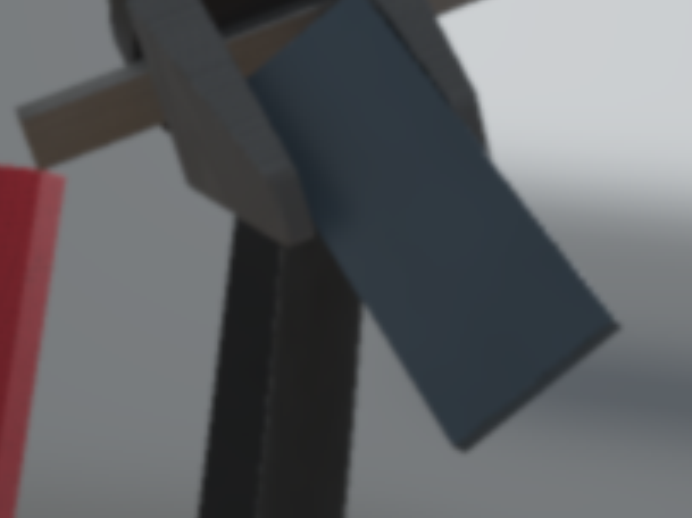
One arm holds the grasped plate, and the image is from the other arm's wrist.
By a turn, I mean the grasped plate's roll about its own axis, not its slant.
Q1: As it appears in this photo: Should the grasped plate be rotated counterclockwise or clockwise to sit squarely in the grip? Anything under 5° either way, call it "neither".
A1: Clockwise
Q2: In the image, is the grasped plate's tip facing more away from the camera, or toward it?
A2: Toward
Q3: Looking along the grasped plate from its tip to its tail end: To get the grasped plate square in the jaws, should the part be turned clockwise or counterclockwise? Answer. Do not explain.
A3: Clockwise
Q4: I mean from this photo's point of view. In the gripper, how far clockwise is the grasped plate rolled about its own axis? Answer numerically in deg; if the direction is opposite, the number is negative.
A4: -24
